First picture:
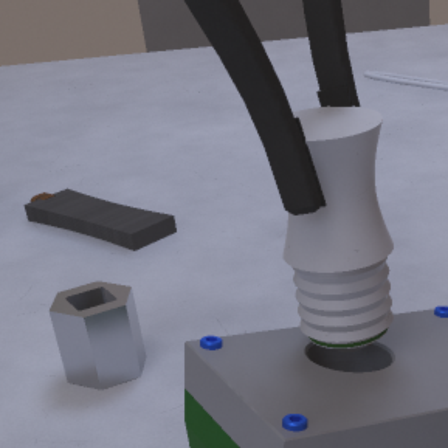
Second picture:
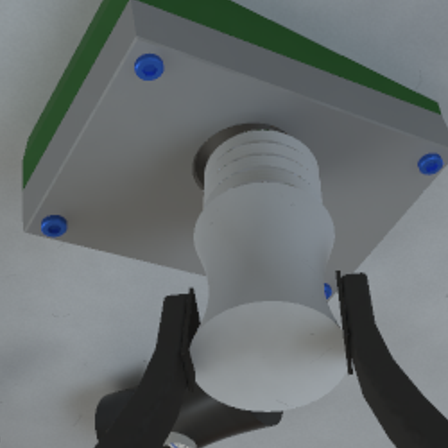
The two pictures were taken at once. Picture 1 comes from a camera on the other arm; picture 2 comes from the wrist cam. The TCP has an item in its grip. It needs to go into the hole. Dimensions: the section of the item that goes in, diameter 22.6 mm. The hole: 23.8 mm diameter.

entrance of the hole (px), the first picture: (350, 353)
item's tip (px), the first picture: (349, 344)
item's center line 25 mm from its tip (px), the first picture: (339, 261)
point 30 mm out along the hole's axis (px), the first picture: (358, 249)
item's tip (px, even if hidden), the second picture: (261, 157)
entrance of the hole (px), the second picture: (245, 163)
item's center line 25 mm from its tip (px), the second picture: (263, 227)
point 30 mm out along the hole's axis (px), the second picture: (269, 258)
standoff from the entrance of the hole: 1.0 mm
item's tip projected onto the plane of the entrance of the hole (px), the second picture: (260, 155)
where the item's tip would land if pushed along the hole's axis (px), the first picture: (349, 347)

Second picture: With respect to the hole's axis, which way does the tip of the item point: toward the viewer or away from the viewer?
away

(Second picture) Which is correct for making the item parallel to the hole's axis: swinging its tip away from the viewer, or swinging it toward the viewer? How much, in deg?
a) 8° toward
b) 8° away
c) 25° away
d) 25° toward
a

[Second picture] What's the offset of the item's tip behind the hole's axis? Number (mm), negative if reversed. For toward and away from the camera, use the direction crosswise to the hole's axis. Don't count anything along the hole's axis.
-1.6

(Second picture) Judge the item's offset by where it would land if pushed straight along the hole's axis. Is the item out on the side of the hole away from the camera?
No

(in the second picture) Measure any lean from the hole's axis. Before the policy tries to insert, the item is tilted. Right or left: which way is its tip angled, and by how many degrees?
Right, 8 degrees

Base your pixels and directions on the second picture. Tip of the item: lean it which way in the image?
Left
